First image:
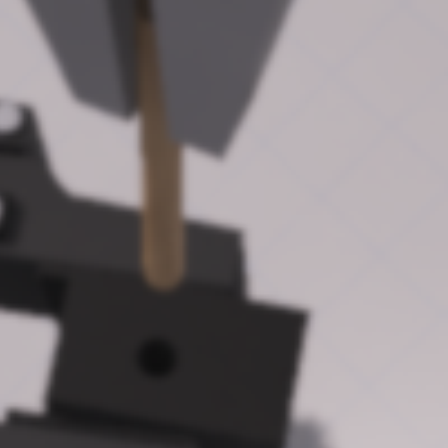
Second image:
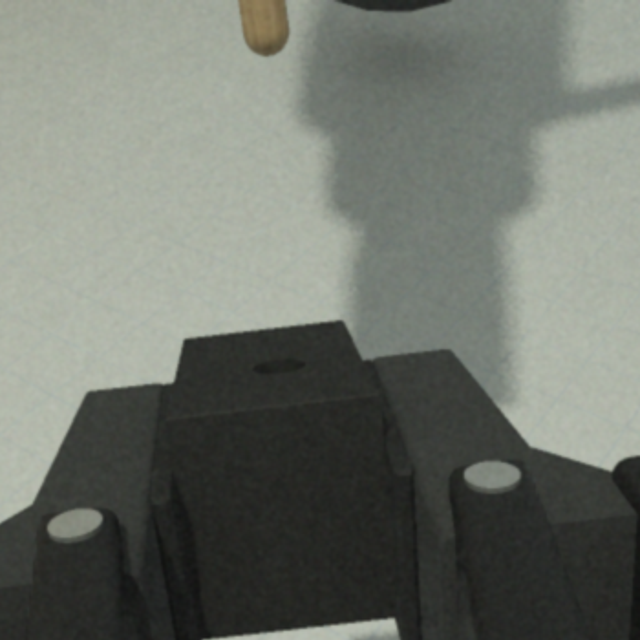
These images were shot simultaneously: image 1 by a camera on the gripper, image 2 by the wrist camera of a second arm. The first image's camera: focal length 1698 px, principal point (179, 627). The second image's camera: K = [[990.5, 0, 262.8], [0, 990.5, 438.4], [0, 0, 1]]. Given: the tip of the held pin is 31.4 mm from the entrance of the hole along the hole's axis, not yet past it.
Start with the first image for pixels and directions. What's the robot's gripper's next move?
Swing the held pin's rear end 3° right and 3° closer to the camera, pivoting on its tip. Shift the held pin 2.5 mm farther from the camera. Then push it straight in.
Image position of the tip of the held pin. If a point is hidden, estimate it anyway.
(164, 278)
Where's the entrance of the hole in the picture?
(156, 357)
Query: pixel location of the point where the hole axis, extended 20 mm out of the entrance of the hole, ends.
(162, 298)
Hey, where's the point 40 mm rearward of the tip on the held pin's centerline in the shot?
(160, 86)
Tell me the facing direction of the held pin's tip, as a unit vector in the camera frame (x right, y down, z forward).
[0.00, 0.27, 0.96]
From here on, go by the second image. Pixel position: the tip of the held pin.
(269, 56)
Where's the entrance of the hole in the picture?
(279, 366)
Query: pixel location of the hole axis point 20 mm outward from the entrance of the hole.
(257, 177)
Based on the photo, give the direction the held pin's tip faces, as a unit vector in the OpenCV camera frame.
[0.15, 0.92, 0.37]
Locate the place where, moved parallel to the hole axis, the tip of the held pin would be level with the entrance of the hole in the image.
(301, 363)
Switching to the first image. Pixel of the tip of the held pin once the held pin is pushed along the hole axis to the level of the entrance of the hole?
(155, 375)
